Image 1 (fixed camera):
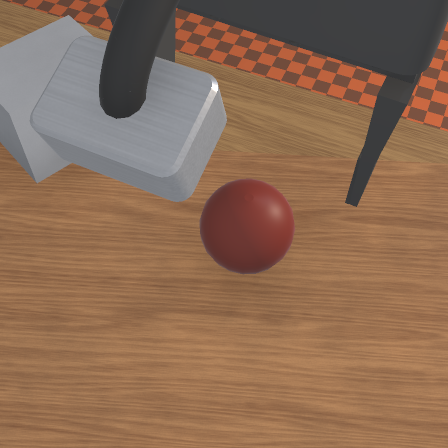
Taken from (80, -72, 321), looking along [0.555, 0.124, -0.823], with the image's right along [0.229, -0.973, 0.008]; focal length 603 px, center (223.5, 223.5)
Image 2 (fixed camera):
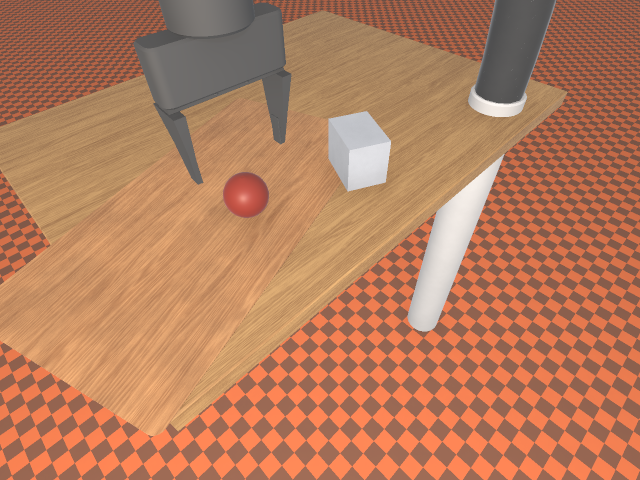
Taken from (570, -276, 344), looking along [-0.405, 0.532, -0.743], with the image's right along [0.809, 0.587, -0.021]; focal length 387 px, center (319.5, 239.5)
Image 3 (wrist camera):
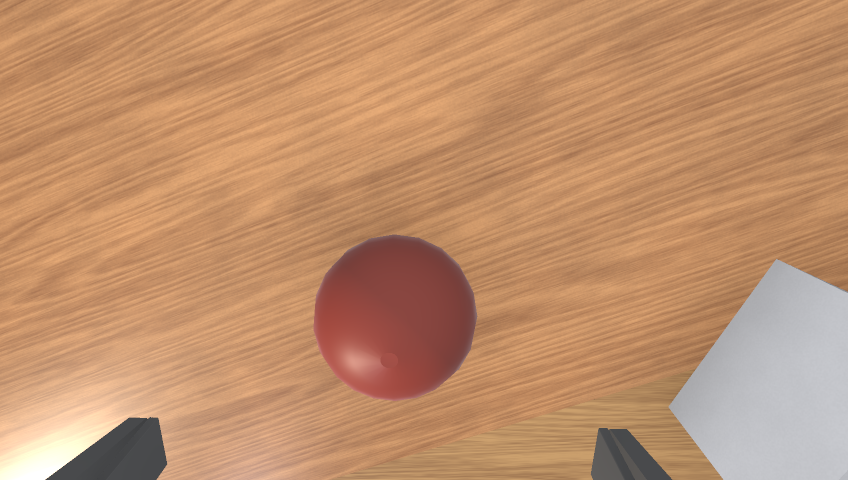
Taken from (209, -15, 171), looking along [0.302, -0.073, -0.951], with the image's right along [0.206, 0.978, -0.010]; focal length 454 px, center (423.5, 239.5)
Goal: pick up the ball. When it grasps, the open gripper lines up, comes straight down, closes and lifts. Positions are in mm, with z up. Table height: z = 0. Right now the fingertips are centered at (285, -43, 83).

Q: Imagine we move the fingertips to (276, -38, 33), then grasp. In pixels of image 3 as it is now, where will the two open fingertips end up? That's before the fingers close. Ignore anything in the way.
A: (249, 307) and (552, 314)

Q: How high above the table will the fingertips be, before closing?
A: 33 mm

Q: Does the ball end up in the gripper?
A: Yes

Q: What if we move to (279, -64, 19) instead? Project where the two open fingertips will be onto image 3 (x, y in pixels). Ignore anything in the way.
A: (199, 311) and (474, 317)

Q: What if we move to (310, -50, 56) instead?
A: (221, 446) and (549, 454)

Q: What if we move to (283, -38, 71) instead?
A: (205, 396) and (596, 406)

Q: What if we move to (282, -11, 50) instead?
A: (319, 335) and (660, 343)

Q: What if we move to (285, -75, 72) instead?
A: (72, 429) and (455, 438)

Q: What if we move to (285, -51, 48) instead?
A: (202, 361) and (528, 369)

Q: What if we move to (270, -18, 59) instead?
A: (275, 319) and (646, 327)
